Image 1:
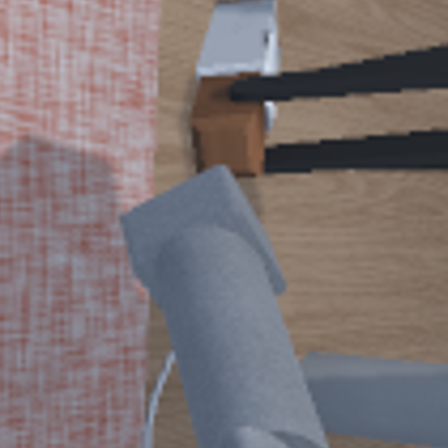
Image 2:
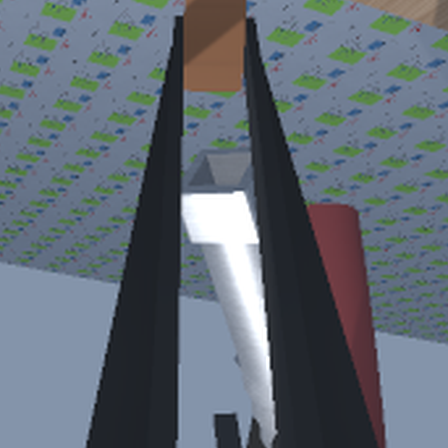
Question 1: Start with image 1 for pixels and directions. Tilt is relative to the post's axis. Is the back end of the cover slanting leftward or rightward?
It slants rightward.

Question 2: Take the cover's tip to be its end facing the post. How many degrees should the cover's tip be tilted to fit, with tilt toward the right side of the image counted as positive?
18.0°

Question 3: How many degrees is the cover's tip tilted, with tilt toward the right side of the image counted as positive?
-18.0°

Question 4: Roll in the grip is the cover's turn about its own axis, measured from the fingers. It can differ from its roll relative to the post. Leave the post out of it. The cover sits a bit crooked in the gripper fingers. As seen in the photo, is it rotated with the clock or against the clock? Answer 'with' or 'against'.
against

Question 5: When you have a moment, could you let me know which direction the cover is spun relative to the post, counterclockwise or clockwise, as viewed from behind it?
Counterclockwise

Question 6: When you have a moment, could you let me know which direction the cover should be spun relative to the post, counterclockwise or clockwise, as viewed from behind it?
Clockwise

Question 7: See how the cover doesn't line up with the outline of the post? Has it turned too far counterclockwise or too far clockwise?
counterclockwise

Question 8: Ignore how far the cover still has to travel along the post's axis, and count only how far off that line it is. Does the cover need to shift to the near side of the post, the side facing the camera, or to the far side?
near

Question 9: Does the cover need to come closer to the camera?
Yes.

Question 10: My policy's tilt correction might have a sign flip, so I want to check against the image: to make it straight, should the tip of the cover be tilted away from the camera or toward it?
The tip should be tilted away from the camera.

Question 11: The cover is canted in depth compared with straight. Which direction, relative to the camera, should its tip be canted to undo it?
Away from the camera

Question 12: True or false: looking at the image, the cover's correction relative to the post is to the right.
True

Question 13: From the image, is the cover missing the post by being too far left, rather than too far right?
Yes
